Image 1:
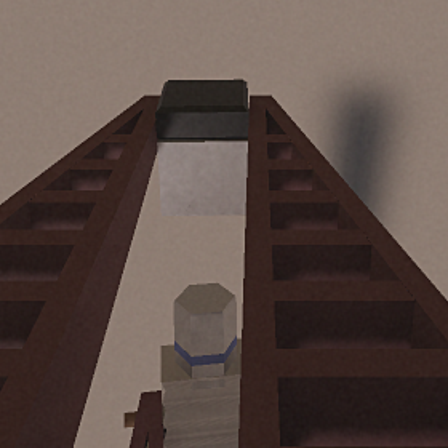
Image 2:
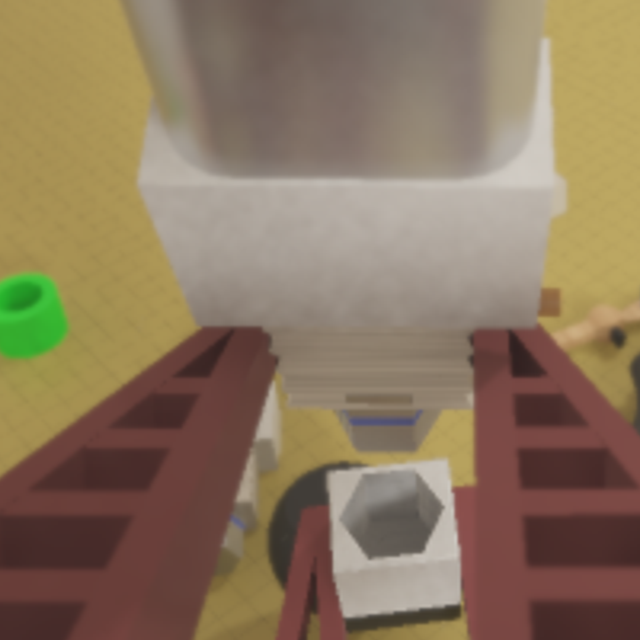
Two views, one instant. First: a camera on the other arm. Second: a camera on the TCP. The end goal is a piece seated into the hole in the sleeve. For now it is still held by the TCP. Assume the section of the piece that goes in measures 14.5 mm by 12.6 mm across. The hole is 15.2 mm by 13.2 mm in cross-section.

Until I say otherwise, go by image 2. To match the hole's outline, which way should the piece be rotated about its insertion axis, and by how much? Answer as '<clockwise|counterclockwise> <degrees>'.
counterclockwise 6.9
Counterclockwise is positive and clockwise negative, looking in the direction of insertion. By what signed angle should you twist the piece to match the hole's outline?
+6.9°
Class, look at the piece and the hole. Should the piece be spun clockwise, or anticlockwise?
anticlockwise
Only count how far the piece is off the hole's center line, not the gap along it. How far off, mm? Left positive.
-1 mm
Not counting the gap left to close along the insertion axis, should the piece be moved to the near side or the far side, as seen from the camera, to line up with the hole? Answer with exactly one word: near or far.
near
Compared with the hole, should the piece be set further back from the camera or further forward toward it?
Further forward
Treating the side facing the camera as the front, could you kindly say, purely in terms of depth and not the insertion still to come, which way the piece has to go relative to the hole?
Toward the front
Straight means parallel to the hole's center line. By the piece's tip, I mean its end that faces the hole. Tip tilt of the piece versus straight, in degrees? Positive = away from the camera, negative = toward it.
+8.5°
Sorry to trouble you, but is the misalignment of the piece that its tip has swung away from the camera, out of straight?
Yes
